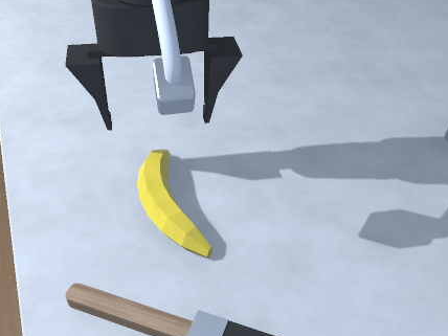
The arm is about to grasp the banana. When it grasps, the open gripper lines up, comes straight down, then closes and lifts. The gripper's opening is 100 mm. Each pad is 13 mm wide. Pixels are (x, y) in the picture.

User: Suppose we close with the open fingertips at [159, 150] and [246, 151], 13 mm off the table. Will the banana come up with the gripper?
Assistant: No
